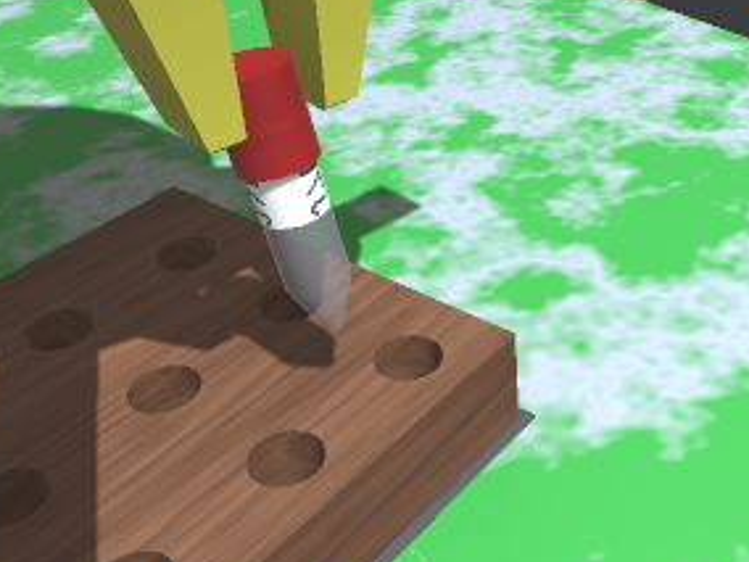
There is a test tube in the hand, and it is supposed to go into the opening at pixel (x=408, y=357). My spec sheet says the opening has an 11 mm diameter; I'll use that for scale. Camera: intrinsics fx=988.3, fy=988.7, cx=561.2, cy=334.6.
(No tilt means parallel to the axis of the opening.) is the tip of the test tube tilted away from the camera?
no
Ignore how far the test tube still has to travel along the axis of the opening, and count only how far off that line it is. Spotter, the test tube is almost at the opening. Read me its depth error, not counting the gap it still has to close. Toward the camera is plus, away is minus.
+3 mm
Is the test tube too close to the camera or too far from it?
Too close
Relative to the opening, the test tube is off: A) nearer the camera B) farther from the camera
A
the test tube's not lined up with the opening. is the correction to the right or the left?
to the right
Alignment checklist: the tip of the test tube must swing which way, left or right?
left
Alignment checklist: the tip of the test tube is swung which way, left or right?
right
